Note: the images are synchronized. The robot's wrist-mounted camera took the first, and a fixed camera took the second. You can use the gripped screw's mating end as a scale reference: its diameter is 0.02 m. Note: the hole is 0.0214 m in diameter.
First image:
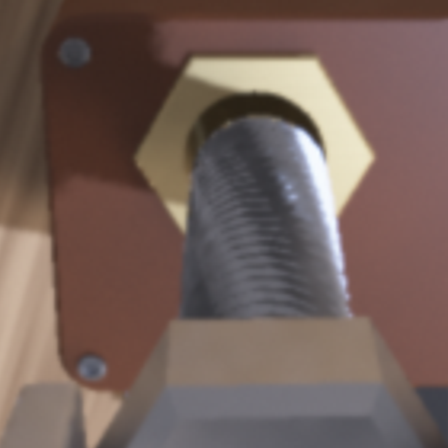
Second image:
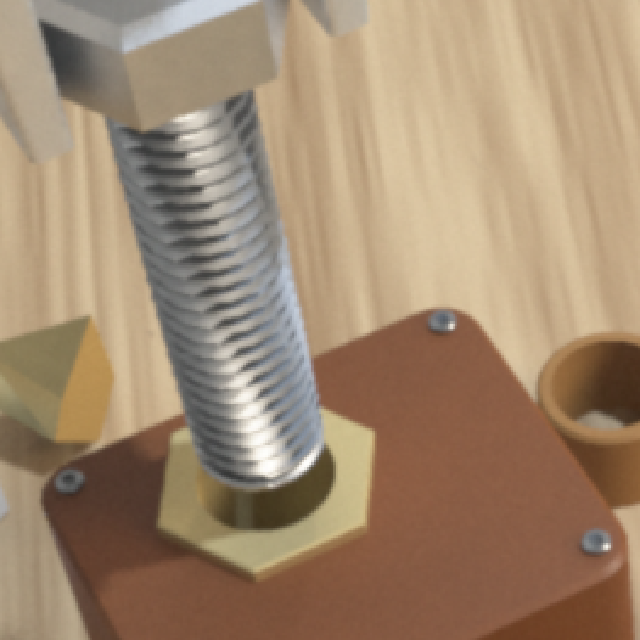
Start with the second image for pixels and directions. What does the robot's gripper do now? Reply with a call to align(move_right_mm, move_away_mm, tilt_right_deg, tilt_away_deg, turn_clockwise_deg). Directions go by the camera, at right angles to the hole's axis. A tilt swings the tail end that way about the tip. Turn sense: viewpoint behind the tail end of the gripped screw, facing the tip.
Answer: align(-0.4, 0.1, 0, 0, 0)
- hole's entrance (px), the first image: (255, 158)
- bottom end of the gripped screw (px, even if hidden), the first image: (258, 178)
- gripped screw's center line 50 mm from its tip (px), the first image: (265, 330)
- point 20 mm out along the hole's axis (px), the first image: (257, 207)
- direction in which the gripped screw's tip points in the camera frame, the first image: [-0.06, -0.36, 0.93]
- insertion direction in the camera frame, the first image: [-0.06, -0.36, 0.93]
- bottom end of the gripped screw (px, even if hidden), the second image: (260, 442)
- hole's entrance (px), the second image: (265, 476)
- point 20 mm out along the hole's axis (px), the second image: (244, 389)
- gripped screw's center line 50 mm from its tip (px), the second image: (202, 201)
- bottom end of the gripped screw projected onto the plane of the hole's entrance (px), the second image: (268, 476)
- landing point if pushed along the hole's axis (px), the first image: (257, 160)
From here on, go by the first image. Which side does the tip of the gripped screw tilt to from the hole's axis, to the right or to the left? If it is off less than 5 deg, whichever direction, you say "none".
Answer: none
